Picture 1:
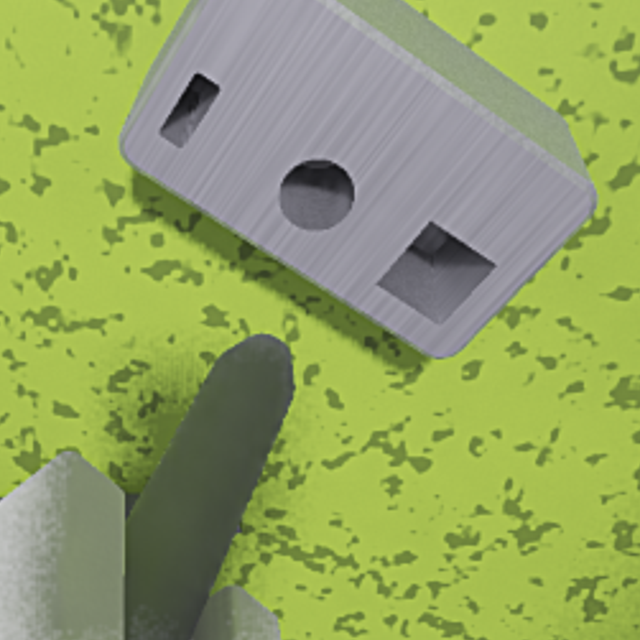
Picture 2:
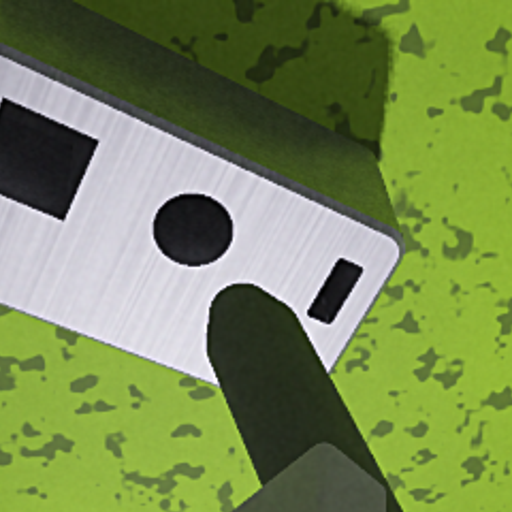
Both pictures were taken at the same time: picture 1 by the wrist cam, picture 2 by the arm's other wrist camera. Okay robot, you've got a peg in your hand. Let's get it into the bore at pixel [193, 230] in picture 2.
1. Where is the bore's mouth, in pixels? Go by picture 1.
(316, 195)

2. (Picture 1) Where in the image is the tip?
(264, 358)

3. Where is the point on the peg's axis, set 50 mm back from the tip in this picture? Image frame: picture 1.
(169, 552)

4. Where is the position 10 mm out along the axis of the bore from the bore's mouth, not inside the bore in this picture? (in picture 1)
(315, 218)

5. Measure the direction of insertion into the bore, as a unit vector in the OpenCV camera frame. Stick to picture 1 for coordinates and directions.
[0.15, -0.63, 0.76]

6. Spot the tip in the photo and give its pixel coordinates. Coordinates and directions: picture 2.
(239, 310)

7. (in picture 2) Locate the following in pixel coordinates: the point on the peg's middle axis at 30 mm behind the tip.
(298, 432)

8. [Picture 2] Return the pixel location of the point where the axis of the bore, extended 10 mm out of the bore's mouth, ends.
(195, 258)

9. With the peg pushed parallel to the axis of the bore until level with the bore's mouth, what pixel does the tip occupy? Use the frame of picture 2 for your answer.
(224, 177)

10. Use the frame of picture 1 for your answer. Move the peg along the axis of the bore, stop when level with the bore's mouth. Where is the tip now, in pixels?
(278, 240)

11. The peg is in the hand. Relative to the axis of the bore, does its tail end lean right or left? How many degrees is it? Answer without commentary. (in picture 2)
Right, 10°

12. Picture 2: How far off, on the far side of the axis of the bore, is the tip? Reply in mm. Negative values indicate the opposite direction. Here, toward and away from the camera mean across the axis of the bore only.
-9

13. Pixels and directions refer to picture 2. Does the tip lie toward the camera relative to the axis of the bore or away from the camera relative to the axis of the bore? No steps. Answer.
Toward

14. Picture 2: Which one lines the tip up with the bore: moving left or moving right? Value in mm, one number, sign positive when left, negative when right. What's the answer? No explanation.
6

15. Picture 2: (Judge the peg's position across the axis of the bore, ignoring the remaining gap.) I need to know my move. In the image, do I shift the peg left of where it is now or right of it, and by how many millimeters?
Left of it, 6 mm

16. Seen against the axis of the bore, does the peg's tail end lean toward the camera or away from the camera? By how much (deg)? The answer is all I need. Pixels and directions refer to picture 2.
0°
